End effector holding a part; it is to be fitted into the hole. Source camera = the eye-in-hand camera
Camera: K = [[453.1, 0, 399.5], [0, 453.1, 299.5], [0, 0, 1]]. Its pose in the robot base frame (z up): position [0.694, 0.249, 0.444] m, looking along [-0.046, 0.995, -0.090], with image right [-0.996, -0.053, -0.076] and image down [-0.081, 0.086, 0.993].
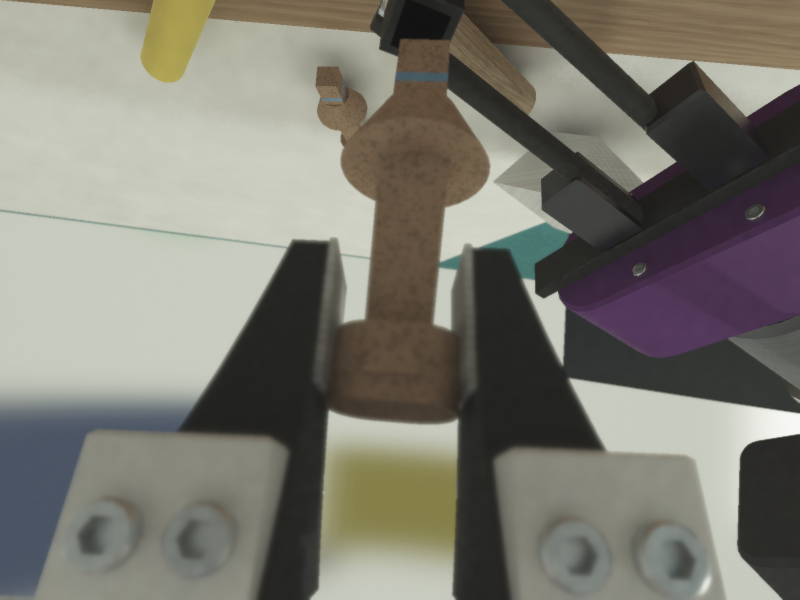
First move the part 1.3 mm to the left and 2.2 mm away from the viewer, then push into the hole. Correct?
No. That move goes the wrong way. Tilt the part's tail end 2 deg to the right and 7 deg toward the viewer, pivoting on its tip. Turn it 21 deg clockwise, as seen from its tail end. Move the part 1.3 mm to the left and 2.2 mm toward the viewer. Then guide it straight in.
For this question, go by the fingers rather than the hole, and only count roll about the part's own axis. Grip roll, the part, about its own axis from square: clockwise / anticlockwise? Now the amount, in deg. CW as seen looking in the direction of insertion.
3 deg anticlockwise
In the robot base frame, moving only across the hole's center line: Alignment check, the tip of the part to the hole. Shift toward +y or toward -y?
-y
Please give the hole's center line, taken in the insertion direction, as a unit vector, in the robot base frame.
[-0.01, 0.47, -0.89]
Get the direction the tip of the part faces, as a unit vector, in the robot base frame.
[-0.03, 0.36, -0.93]
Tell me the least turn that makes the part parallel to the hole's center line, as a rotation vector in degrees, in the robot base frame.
[7, -1, -1]
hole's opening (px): [420, 31]
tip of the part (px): [424, 61]
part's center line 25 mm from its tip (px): [416, 151]
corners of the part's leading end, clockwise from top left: [401, 39], [448, 40], [446, 81], [403, 80]
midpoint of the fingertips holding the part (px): [399, 266]
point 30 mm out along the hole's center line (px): [415, 119]
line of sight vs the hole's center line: 26 deg
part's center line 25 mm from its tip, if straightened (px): [422, 138]
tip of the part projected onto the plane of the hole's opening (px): [425, 42]
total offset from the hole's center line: 2.5 mm
